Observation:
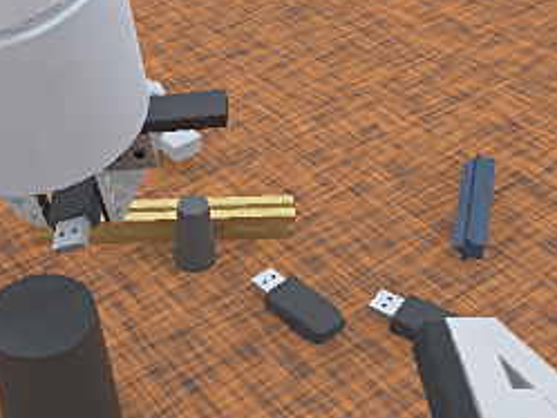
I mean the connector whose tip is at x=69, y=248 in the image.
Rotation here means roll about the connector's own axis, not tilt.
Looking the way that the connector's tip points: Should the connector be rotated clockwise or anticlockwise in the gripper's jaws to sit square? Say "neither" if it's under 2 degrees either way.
Anticlockwise
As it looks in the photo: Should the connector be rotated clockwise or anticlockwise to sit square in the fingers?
Clockwise
